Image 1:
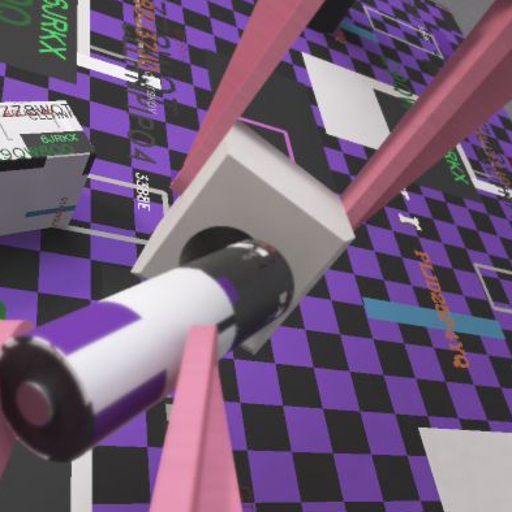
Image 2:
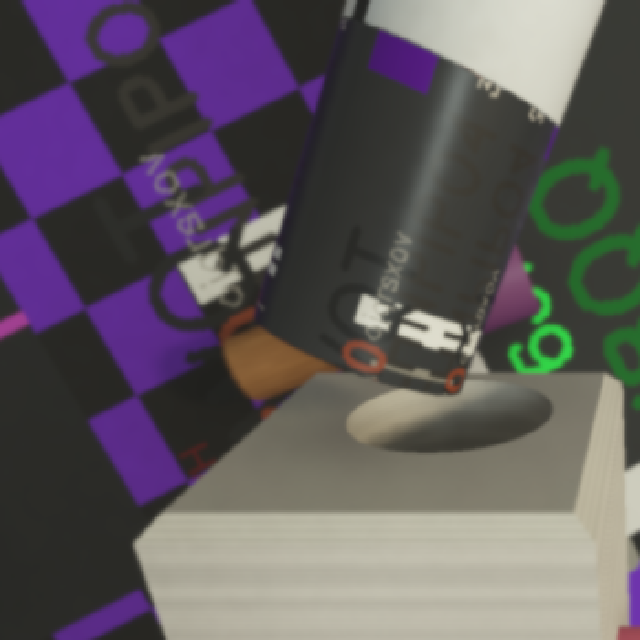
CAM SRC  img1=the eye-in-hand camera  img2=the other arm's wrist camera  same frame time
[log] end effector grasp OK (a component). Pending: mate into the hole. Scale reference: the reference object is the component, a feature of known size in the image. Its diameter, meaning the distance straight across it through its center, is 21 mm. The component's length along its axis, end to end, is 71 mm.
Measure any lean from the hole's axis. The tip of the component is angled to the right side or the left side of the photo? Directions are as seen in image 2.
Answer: It is angled to the left side.
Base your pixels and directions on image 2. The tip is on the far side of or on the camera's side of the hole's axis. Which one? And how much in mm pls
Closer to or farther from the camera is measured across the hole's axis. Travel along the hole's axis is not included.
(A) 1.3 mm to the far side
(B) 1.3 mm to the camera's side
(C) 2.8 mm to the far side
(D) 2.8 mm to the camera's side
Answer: D
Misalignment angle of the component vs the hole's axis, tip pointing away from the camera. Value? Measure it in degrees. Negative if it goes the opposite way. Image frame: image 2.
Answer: -5
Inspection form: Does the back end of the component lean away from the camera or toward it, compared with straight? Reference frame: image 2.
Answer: The back end leans 5° away from the camera.
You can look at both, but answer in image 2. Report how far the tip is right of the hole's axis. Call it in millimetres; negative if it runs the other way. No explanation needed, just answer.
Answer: -8.4
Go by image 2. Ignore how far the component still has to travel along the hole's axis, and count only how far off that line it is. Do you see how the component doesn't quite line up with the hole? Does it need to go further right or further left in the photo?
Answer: It needs to go further right.
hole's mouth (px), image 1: [222, 268]
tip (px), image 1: [256, 281]
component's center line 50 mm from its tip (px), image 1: [124, 354]
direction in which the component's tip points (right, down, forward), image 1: [0.46, -0.27, 0.85]
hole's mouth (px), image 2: [451, 413]
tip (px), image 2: [361, 356]
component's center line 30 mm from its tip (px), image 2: [460, 60]
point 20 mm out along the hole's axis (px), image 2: [427, 227]
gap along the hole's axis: 8.1 mm
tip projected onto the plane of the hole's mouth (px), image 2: [374, 430]
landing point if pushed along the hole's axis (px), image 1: [257, 269]
